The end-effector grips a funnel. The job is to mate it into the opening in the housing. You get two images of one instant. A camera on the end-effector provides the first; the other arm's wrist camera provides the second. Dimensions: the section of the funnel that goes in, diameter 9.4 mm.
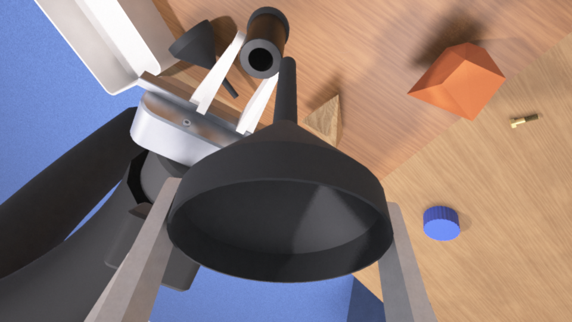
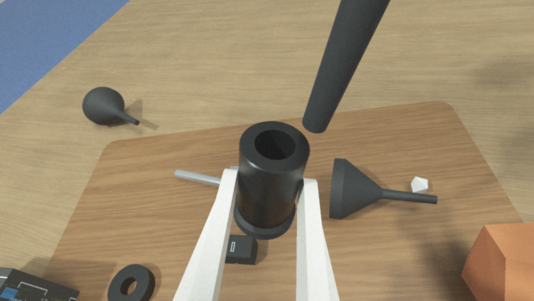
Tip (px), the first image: (287,63)
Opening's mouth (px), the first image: (260,59)
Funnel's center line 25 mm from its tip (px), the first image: (286,97)
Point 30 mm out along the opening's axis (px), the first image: (251,94)
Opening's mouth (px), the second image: (275,144)
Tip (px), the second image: (314,124)
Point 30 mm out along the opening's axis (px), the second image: (291,44)
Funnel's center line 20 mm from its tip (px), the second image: (338,66)
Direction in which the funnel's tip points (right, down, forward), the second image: [-0.15, 0.62, 0.77]
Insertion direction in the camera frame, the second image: [-0.09, 0.67, 0.74]
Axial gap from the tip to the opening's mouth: 3.2 mm
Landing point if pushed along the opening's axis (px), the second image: (312,131)
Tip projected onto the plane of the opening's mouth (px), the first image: (288,60)
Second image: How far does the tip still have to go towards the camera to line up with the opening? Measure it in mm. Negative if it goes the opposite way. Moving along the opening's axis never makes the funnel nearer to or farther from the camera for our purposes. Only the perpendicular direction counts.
+8.6
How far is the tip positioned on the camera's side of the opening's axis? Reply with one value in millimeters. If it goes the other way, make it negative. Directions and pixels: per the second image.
-8.6
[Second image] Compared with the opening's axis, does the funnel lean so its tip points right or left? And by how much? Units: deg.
4° left
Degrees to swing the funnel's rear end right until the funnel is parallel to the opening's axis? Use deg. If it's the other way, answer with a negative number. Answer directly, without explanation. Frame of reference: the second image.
-4
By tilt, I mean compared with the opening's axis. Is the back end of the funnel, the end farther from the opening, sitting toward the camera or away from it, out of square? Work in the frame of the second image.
Toward the camera
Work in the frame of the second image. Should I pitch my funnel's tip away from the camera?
No.
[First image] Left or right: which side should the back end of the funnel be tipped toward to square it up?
Left
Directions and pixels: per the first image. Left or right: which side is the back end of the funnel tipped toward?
Right
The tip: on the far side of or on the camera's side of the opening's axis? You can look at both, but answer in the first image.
Camera's side
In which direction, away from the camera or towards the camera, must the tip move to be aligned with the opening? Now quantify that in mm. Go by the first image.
2.6 mm away
